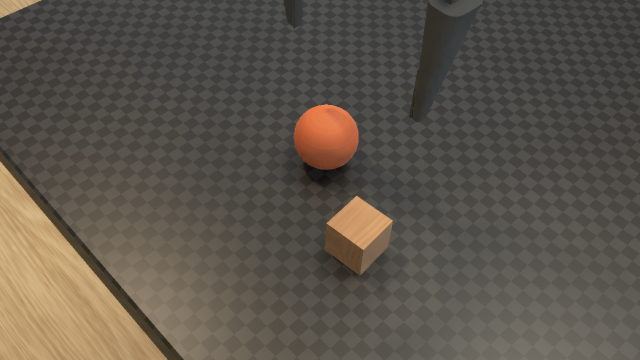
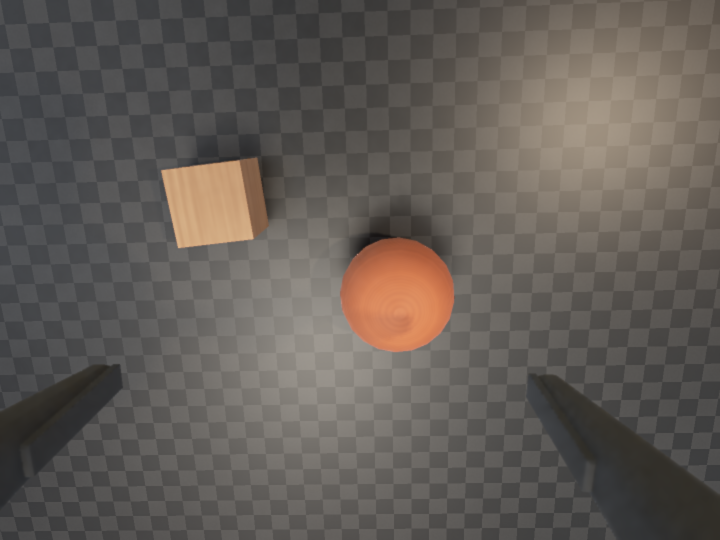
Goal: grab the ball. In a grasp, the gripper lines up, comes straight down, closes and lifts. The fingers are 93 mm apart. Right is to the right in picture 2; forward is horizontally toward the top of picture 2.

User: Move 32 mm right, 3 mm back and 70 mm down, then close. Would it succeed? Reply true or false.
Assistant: true

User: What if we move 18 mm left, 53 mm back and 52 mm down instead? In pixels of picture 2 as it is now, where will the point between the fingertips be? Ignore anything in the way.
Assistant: [290, 444]

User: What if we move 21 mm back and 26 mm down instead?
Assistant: [332, 404]

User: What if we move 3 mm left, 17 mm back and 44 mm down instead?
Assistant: [327, 364]

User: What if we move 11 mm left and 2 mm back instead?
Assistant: [275, 389]

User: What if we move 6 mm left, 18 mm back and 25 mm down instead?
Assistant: [310, 395]

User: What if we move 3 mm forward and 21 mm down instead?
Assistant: [329, 332]

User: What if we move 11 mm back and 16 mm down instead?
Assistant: [329, 388]

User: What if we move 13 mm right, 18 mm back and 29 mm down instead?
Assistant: [378, 391]
